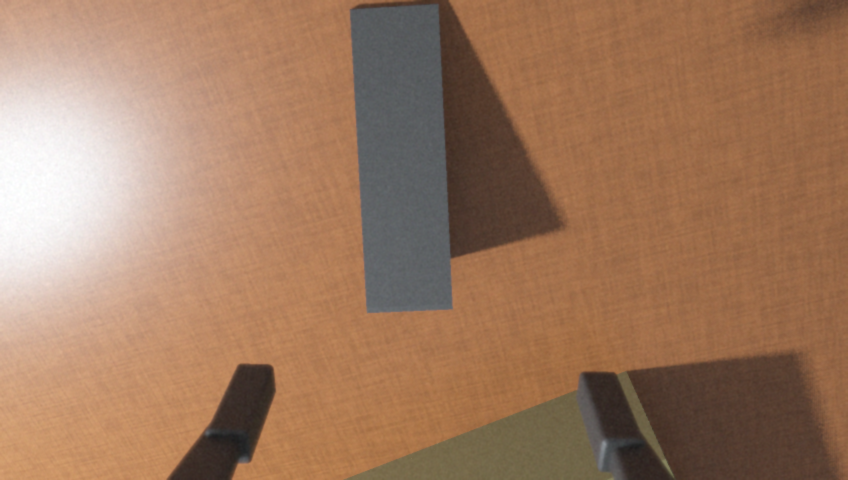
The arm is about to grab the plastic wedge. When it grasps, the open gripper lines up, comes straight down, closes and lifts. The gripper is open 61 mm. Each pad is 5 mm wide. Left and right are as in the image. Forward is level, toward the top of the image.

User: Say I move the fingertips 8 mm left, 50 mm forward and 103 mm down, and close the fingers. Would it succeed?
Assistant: No.

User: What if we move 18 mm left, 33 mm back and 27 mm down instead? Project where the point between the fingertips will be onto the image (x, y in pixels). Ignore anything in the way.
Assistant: [359, 420]

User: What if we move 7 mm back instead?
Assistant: [426, 410]

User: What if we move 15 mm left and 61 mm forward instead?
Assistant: [332, 74]

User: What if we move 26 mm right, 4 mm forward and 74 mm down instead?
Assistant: [513, 223]
